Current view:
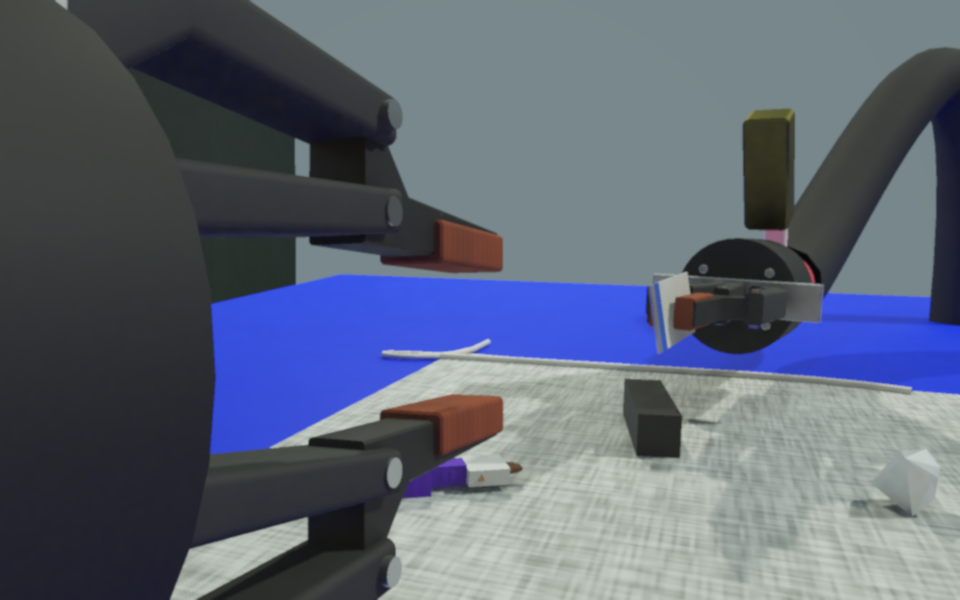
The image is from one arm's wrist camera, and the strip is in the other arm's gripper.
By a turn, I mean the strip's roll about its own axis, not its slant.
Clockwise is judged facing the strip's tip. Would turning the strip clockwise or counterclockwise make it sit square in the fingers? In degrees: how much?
clockwise, 10 deg
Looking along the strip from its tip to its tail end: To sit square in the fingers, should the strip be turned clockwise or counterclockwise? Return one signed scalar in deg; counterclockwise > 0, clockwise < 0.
-10
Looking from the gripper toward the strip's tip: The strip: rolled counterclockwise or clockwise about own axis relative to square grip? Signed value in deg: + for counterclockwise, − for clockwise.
-10
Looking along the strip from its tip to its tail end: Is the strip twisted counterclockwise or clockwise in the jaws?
counterclockwise
